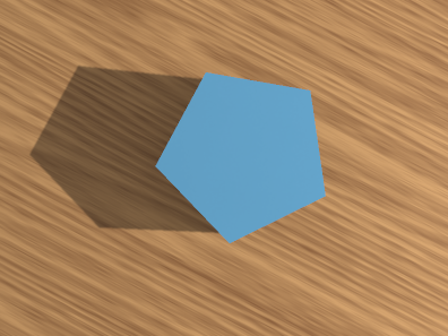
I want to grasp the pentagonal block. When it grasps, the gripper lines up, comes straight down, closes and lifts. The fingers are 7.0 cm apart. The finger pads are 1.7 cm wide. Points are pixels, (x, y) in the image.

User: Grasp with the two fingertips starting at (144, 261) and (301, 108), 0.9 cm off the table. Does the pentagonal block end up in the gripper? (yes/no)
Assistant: no
